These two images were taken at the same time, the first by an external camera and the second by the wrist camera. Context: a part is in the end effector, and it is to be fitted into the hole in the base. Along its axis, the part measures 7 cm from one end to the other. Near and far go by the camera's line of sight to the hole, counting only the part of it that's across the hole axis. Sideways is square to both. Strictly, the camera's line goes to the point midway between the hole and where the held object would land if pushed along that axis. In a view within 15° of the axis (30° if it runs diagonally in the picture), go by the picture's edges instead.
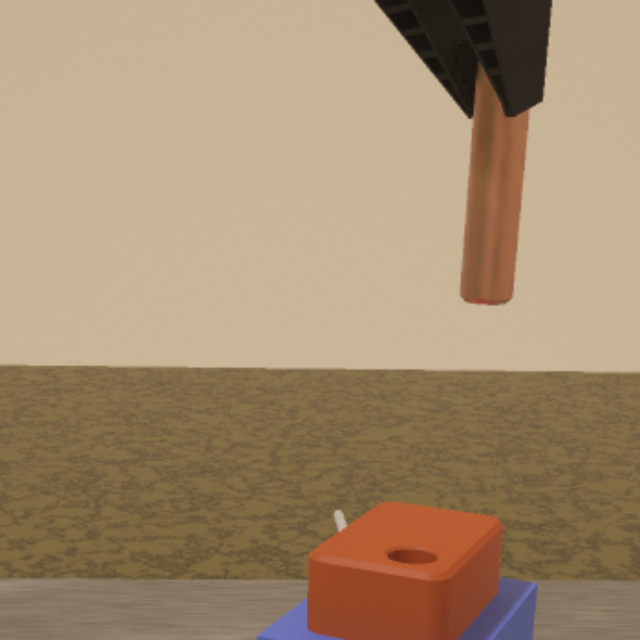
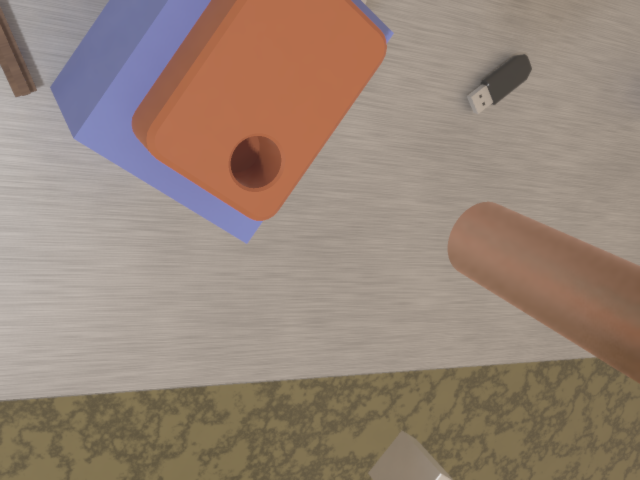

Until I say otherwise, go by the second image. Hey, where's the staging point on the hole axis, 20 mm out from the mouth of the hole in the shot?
[283, 181]
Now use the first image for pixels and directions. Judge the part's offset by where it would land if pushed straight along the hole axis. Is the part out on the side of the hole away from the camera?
Yes
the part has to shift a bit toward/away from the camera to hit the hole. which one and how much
toward, 7.8 mm
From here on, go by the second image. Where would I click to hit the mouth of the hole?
[257, 163]
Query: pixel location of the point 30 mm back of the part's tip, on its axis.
[596, 300]
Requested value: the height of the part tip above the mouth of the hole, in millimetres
74.2 mm
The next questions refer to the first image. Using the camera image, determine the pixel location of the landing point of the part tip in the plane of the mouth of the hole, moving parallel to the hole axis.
[467, 549]
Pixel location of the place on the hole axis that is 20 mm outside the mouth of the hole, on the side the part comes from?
[416, 490]
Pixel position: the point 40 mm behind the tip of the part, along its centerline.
[498, 153]
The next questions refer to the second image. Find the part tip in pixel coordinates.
[474, 236]
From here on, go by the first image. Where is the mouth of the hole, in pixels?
[412, 554]
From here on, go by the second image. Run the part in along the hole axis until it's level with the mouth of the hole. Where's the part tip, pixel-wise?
[315, 152]
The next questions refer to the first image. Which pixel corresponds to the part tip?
[485, 302]
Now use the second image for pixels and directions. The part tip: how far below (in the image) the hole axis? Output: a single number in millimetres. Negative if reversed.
-11.1
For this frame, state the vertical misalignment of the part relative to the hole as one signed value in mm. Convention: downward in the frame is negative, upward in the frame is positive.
+11.1 mm
